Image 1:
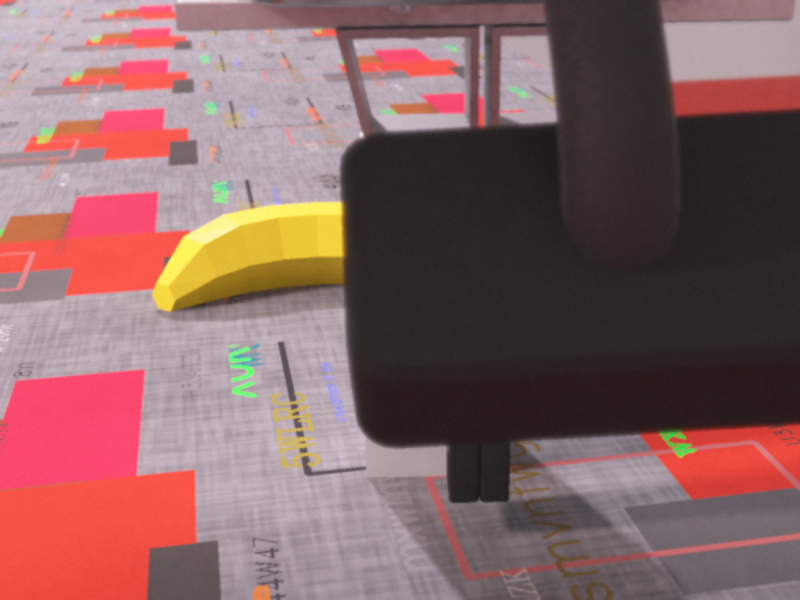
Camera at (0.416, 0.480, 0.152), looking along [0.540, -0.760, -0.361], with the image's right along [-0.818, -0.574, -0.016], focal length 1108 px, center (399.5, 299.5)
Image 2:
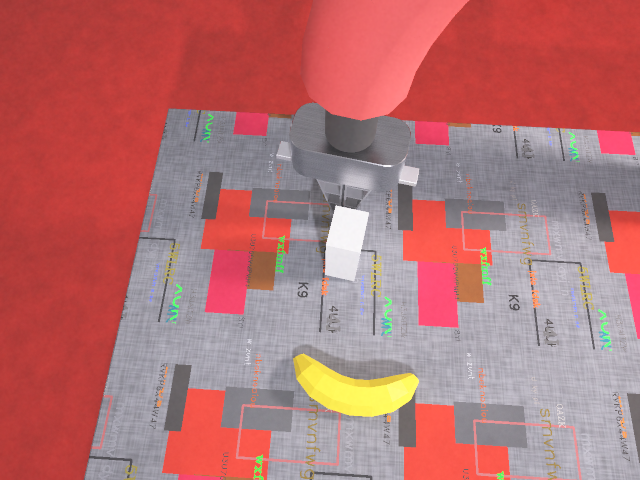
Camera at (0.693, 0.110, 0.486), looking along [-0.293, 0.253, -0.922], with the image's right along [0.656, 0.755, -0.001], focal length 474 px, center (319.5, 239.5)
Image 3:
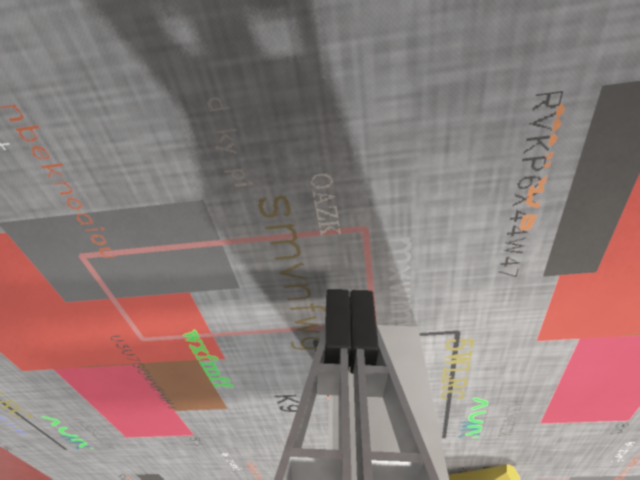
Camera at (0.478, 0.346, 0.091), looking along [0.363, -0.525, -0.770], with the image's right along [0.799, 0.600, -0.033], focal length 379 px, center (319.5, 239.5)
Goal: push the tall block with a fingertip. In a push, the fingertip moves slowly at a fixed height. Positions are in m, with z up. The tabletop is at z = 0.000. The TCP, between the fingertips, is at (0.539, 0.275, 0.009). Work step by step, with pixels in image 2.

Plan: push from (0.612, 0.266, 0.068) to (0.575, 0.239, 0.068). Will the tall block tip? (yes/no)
Center of mass: (345, 245)
Path: (388, 251) to (340, 240)
The push is 0.068 m up, and the edge of the base is 0.017 m past the center of mass.
Tipping takes table friction over about 0.2, and most tables have more.
Answer: yes
